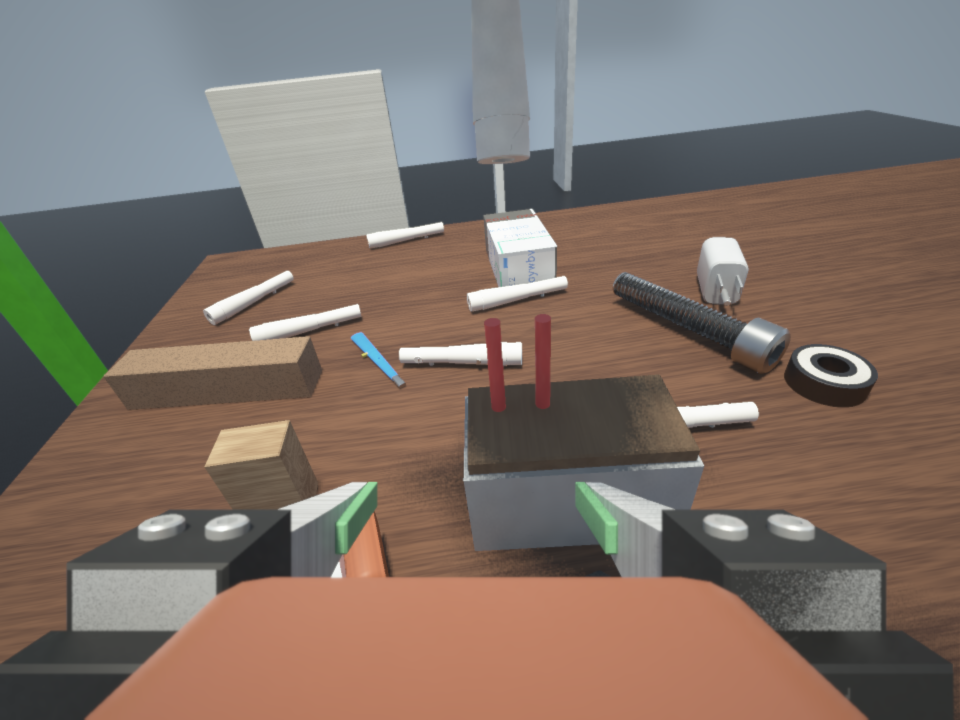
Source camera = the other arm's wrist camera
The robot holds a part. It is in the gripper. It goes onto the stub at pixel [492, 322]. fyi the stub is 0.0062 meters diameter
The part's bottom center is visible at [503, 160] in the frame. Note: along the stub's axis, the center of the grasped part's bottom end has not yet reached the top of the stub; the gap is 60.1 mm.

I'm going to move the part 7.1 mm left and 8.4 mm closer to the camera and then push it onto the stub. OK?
No. That move goes the wrong way. Tilt the part's rear end 21° closer to the camera, pivoting on its bottom. Shift the part 7.1 mm left and 8.4 mm farther from the camera. Then guide it straight on.
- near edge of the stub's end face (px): [492, 326]
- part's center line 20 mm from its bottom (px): [499, 82]
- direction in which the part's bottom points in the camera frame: [0.07, 0.96, 0.26]
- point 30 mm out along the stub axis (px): [486, 248]
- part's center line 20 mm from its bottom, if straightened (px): [499, 79]
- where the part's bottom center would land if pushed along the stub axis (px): [511, 333]
